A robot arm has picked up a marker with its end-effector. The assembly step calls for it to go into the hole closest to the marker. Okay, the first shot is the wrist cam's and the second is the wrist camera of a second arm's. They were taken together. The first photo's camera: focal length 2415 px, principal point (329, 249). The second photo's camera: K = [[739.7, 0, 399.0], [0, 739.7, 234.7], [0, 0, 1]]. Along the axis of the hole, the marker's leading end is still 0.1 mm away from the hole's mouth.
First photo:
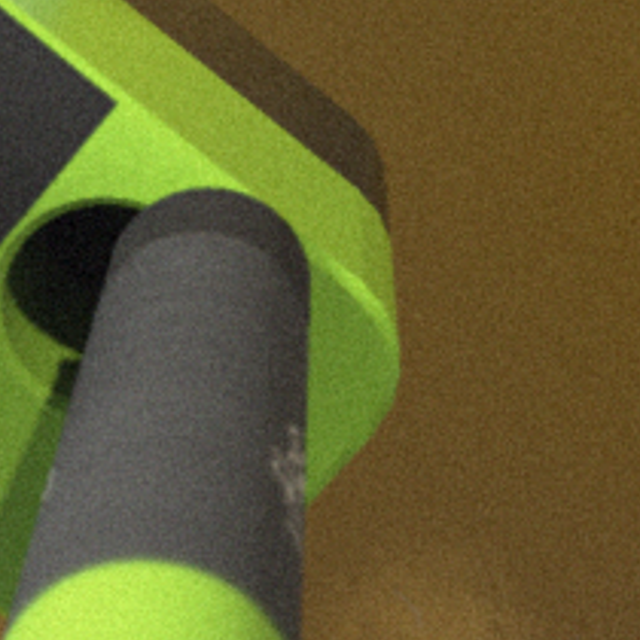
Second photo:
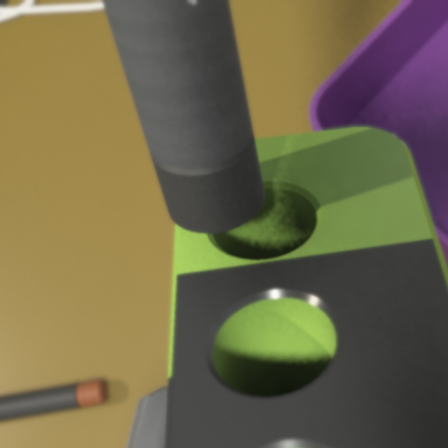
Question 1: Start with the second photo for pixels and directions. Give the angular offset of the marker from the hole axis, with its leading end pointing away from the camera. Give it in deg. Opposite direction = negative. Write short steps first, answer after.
If it were straight, the marker would be seen about 50° from end-on
It's seen about 50° from end-on
Its tail end leans 50 - 50 = 0°
Answer: 0
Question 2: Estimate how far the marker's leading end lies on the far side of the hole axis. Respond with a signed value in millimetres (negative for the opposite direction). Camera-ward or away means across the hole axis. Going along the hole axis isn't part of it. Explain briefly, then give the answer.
The second photo: leading end at (218, 205), hole at (264, 218)
The first photo: leading end at (210, 278), hole at (108, 311)
Let g be the gap along the axis, d the offset away from the second photo's camera, and s the offset to the right in the second photo
s ≈ -5.7 mm
In the second photo it looks 2.9 mm out along the axis: 0.74 g + 0.67 d + 0.02 s = 2.9
In the first photo it looks 6.0 mm across the axis (right is positive): 0.95 d - 0.31 s = 6.0
Solving: g = 0.0 mm, d = 4.5 mm
Answer: 4.5
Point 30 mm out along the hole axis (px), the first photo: (59, 490)
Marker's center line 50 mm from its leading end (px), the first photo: (158, 617)
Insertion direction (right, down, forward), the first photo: [0.00, -0.30, 0.95]
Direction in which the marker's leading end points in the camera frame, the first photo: [0.00, -0.30, 0.95]
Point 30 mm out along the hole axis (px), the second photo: (225, 17)
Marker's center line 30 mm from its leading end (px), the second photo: (168, 6)
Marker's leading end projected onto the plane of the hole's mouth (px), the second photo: (218, 206)
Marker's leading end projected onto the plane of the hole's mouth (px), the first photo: (210, 278)
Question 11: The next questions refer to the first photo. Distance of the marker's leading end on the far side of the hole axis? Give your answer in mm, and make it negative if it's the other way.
-3.8
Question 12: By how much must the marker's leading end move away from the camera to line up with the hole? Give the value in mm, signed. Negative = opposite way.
3.8
